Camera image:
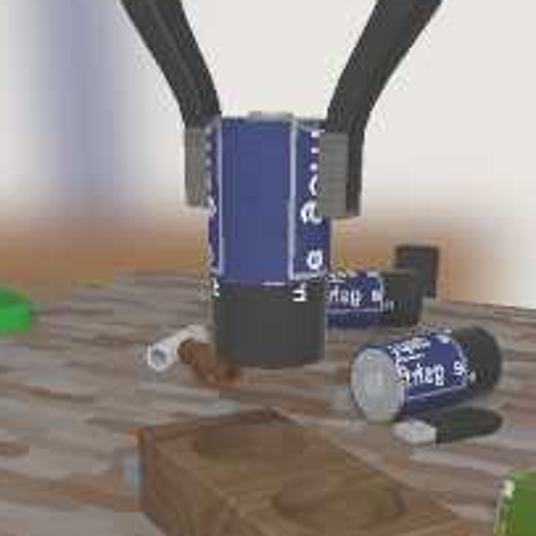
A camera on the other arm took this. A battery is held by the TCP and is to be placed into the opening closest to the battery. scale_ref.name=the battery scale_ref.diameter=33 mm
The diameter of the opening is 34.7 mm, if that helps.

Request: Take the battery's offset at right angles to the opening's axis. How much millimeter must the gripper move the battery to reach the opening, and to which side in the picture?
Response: 5.5 mm to the left
